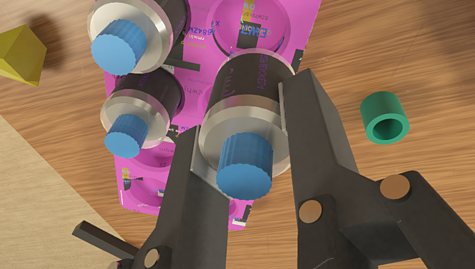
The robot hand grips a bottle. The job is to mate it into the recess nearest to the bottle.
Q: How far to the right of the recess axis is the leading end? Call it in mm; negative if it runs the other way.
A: +6
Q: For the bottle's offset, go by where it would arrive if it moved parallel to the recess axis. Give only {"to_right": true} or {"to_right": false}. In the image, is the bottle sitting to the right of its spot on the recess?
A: {"to_right": true}
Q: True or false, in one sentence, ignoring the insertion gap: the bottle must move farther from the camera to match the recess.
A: False, it must not move farther from the camera.
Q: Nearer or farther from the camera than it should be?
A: farther
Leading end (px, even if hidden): (256, 82)
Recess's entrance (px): (247, 32)
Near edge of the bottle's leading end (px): (261, 51)
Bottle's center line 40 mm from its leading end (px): (246, 157)
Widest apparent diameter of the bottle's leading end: 69 px
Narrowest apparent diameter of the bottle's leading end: 59 px
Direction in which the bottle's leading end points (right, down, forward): [0.11, -0.67, 0.74]
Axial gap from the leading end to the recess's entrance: 26 mm
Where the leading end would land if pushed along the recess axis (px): (260, 50)
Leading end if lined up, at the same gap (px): (241, 62)
